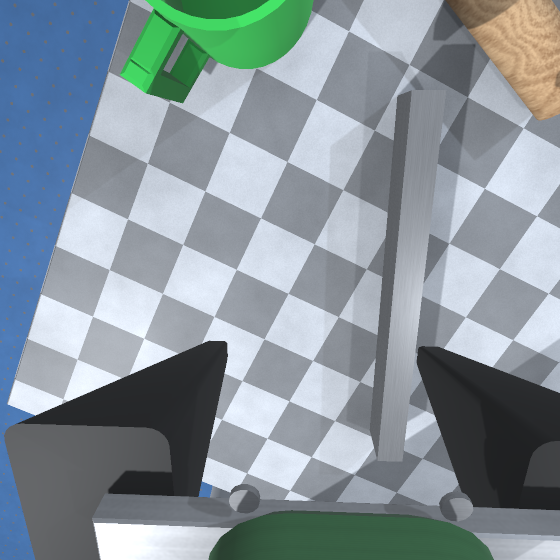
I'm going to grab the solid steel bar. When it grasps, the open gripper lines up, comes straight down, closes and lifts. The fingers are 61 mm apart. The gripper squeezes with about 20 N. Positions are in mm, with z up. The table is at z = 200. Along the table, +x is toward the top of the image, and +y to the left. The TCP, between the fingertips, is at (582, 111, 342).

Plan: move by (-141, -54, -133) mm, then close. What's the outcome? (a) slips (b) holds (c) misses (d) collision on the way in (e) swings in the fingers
e

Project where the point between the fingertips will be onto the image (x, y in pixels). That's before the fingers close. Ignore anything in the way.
(379, 434)

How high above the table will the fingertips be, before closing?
9 mm

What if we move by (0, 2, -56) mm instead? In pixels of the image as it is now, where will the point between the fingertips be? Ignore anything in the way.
(310, 290)

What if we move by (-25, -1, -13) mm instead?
(320, 394)
